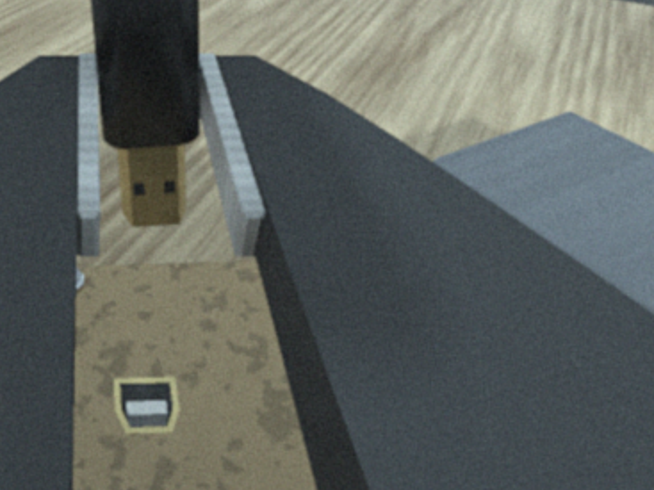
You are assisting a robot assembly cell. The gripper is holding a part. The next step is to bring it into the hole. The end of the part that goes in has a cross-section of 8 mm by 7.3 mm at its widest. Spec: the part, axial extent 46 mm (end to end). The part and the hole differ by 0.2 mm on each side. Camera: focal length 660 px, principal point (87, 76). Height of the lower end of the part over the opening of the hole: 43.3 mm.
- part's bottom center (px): (153, 208)
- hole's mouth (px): (146, 404)
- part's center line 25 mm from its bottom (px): (144, 21)
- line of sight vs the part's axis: 53°
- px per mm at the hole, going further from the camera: 5.8
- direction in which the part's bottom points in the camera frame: [0.08, 0.90, 0.43]
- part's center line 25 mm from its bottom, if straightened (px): (158, 27)
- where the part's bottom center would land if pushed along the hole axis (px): (148, 420)

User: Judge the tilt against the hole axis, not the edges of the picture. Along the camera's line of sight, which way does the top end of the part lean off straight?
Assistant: Away from the camera

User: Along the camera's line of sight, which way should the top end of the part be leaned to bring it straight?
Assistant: Toward the camera

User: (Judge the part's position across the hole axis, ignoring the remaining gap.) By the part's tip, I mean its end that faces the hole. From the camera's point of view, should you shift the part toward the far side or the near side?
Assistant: The far side

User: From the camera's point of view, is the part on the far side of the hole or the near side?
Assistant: The near side

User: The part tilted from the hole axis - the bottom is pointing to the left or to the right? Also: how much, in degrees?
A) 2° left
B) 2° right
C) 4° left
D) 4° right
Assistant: D

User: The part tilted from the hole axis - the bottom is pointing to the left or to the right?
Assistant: right
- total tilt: 5°
